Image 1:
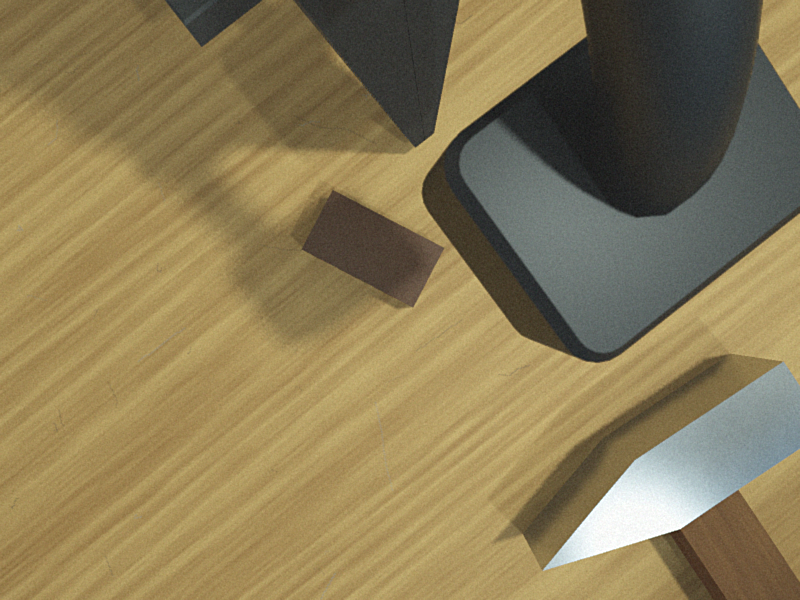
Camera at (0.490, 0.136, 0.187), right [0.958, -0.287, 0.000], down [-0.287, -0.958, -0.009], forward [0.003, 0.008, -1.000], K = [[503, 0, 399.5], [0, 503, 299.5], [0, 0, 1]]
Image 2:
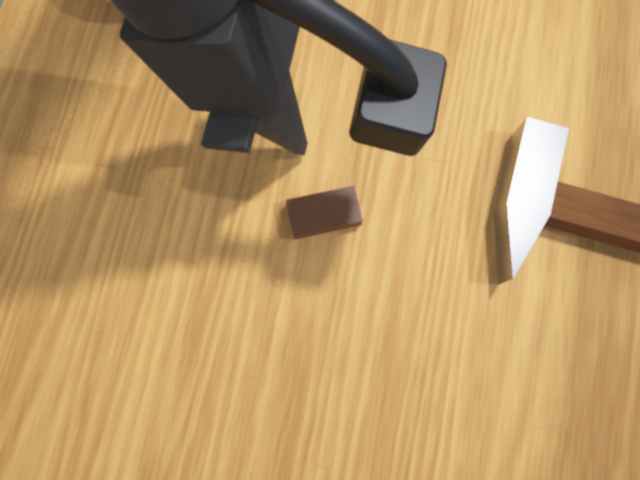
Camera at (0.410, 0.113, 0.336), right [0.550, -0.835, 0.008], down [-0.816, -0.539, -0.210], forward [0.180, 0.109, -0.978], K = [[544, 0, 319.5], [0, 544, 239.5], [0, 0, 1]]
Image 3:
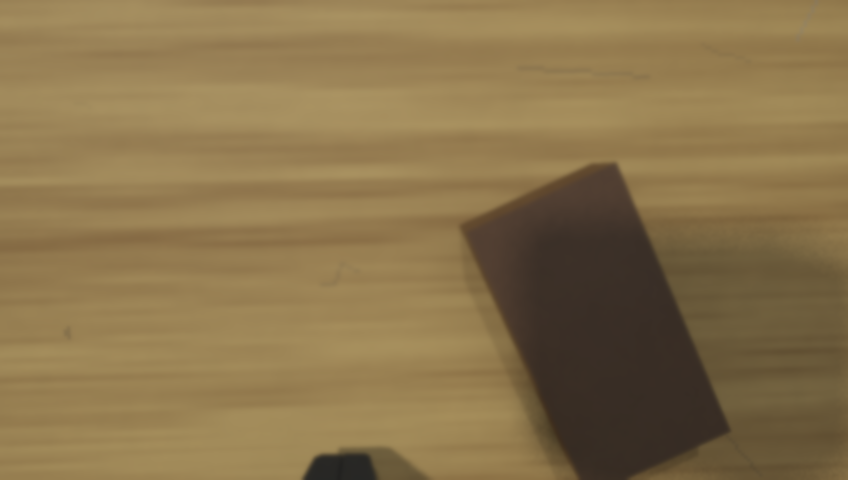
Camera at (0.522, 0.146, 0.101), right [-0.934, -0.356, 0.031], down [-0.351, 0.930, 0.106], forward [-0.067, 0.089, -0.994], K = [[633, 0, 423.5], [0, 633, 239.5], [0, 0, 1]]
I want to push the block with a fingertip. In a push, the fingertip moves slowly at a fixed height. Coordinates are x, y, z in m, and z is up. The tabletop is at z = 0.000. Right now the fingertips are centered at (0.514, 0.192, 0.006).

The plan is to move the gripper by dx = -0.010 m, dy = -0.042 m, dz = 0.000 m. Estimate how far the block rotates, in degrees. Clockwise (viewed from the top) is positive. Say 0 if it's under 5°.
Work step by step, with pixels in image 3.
The push goes from (343, 466) to (501, 240).
In image 3, it goes mostly up.
The center of mass is at (589, 324).
The push's line passes left of the center of mass.
Pushing up, left of the center of mass, turns it clockwise.
Answer: 22

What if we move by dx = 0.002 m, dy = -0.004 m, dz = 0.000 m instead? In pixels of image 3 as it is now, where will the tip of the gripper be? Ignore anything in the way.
(341, 436)
